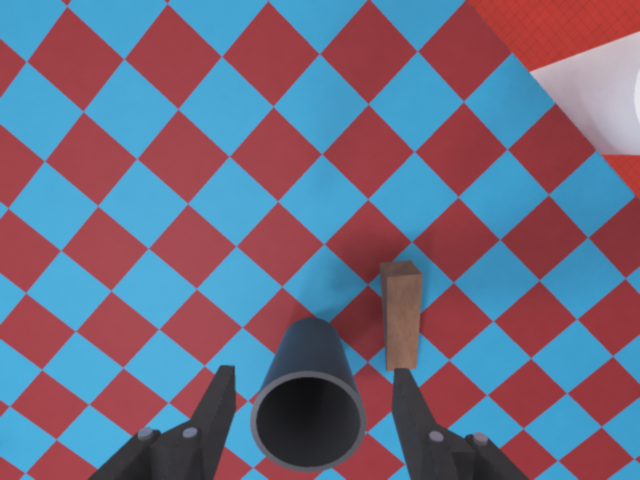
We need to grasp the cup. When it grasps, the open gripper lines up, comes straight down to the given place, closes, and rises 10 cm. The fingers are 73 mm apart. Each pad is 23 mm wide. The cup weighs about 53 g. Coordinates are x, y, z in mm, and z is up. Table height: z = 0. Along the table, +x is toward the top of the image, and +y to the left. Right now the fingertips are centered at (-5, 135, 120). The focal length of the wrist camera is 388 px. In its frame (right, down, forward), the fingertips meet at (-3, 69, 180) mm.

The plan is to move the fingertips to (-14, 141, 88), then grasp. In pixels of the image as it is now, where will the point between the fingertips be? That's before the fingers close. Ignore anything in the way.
(304, 368)

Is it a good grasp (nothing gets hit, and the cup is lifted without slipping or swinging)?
No.

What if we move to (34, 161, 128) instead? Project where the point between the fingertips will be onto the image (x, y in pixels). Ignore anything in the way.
(252, 319)

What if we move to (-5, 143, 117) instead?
(297, 384)

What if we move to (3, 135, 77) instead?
(315, 331)

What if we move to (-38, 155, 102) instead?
(276, 424)

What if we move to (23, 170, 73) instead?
(253, 296)

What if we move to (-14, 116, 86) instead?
(348, 366)

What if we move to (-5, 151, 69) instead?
(288, 337)

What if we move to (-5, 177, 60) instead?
(247, 330)
